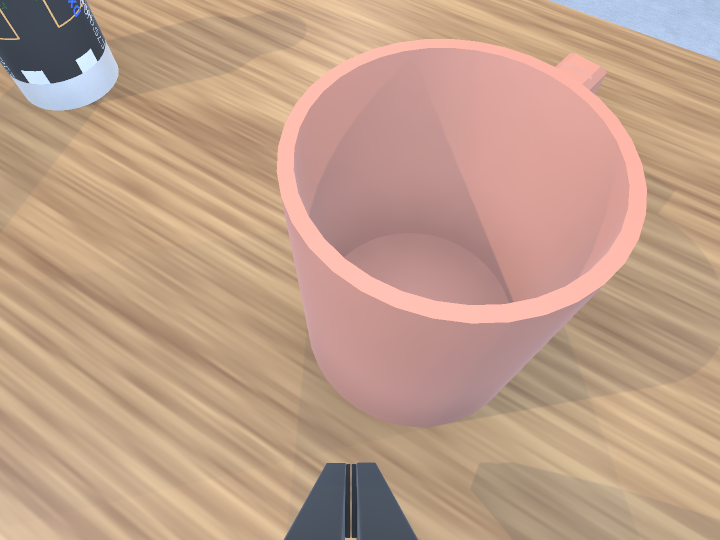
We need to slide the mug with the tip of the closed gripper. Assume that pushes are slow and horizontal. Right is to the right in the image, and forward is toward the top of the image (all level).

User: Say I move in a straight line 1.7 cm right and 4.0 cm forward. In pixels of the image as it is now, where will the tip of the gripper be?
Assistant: (417, 310)

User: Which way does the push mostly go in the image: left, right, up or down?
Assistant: up

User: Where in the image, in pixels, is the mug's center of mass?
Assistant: (439, 256)

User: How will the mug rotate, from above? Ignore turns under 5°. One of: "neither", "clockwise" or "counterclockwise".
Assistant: neither
